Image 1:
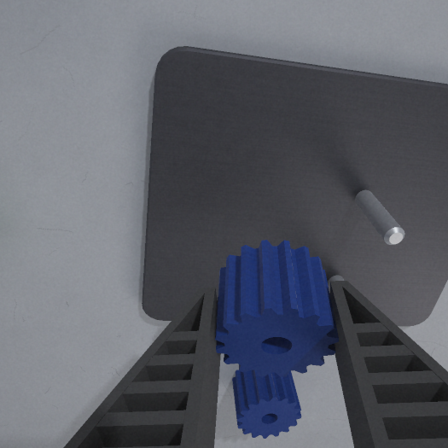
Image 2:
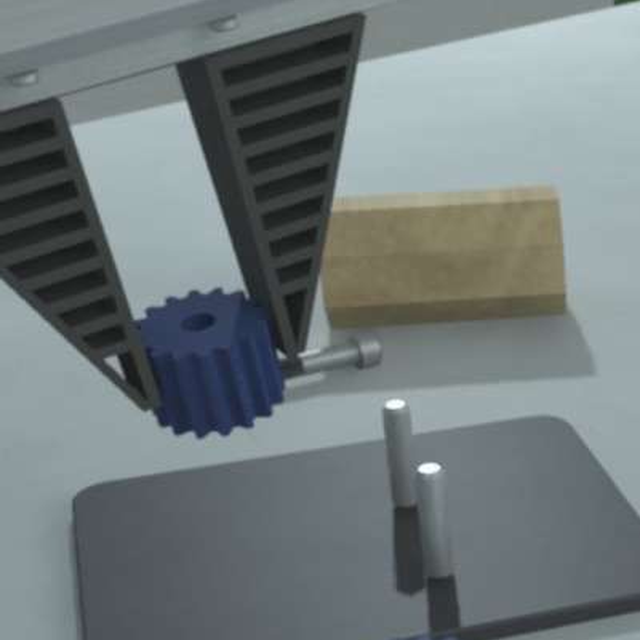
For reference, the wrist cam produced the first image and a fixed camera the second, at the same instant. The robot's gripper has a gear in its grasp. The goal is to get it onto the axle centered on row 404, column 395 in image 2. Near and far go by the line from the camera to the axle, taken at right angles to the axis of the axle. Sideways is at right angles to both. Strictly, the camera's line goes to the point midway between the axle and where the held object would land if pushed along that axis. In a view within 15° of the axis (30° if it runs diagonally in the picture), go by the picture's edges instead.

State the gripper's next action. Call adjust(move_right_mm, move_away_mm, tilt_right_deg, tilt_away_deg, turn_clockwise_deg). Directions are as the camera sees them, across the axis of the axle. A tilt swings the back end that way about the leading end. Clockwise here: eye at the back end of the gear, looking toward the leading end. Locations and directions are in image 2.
adjust(33.3, 10.7, 5, 11, 0)
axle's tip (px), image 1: (396, 238)
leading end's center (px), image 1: (271, 277)
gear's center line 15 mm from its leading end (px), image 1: (275, 333)
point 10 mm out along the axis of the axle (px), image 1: (415, 262)
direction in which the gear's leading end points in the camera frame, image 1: [0.01, -0.61, 0.79]
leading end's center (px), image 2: (220, 400)
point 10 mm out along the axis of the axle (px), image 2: (390, 358)
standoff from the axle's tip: 9.1 mm
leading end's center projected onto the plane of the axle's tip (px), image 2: (226, 443)
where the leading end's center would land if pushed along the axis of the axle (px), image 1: (265, 254)
